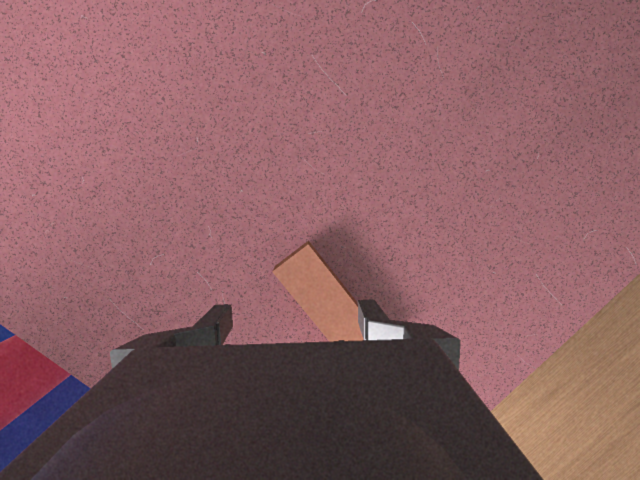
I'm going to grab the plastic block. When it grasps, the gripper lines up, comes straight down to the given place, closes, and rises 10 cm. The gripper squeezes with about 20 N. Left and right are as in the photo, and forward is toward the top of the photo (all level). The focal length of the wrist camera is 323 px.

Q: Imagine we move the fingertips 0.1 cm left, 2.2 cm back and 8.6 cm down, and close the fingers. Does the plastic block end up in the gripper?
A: No.
